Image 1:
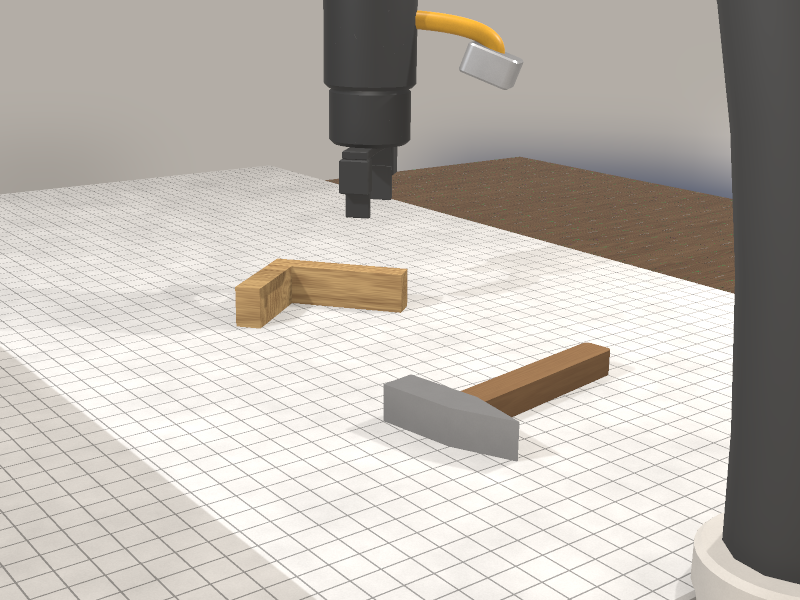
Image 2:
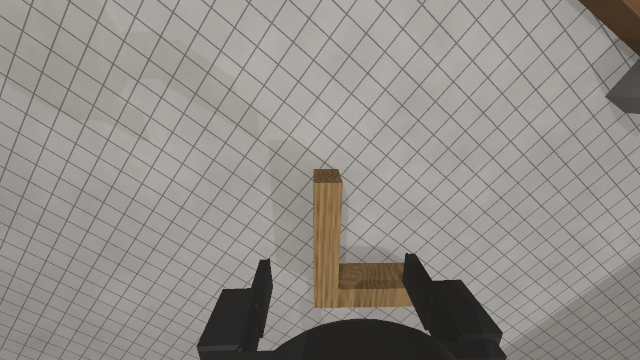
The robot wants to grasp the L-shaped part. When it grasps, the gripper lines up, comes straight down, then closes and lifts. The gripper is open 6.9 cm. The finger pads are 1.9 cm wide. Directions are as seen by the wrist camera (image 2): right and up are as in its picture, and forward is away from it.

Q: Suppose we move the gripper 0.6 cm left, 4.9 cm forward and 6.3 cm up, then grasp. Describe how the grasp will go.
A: The fingers miss it, and close on air.

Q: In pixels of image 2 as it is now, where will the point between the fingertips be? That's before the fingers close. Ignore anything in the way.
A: (324, 158)

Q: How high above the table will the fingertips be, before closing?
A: 1.5 cm
